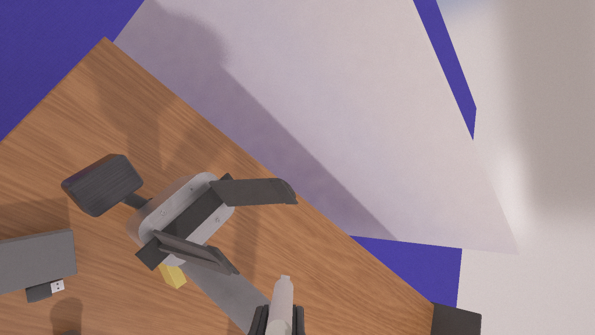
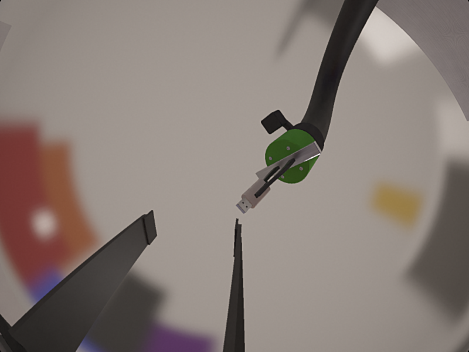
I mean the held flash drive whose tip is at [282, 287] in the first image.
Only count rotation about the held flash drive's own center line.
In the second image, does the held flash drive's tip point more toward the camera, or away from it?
toward

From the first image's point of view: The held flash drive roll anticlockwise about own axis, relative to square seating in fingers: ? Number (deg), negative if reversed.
-11

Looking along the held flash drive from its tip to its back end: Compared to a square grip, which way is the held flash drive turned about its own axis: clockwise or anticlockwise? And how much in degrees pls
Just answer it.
11° anticlockwise
